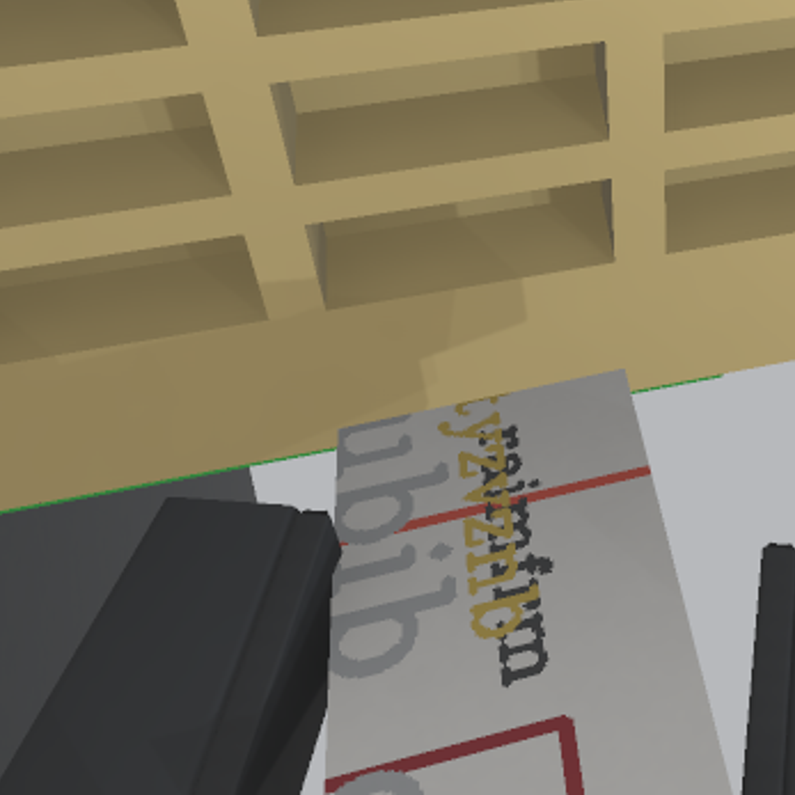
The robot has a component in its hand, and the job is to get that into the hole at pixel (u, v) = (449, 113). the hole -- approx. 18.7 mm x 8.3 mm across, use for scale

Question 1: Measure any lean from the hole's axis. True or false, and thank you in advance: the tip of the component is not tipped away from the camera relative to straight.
False
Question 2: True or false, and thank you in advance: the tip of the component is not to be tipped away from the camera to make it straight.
True
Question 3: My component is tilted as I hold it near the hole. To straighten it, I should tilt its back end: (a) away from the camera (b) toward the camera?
a
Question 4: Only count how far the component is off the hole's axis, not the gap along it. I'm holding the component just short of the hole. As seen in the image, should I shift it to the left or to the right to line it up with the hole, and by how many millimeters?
To the left, 0.7 mm
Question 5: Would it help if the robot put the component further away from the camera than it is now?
No
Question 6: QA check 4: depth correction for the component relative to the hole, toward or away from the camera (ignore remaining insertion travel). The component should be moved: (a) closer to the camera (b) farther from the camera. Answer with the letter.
a
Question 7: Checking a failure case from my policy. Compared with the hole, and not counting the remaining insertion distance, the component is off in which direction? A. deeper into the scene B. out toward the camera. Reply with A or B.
A
